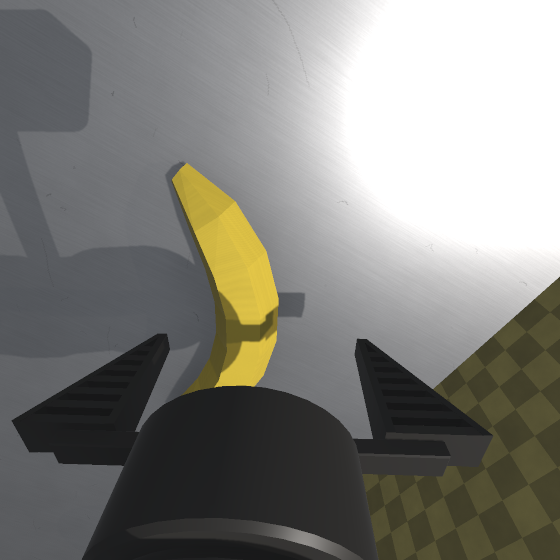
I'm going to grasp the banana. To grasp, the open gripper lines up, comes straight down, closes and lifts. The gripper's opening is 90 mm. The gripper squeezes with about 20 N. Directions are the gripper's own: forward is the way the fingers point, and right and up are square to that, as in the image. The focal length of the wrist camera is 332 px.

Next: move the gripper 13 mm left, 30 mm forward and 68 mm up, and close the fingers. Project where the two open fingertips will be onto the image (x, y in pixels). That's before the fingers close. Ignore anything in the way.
[139, 185] and [333, 188]

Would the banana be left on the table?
Yes.

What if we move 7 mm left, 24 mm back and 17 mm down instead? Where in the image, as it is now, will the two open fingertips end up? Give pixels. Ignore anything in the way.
[141, 407] and [344, 413]

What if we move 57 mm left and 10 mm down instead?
[59, 354] and [238, 359]

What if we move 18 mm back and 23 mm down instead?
[163, 404] and [356, 409]

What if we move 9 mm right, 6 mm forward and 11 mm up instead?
[188, 315] and [375, 319]

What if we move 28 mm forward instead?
[184, 309] and [346, 313]

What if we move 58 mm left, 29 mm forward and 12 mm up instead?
[76, 287] and [240, 291]

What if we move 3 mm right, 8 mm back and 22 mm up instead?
[162, 312] and [372, 317]

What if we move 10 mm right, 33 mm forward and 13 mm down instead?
[207, 323] and [360, 327]
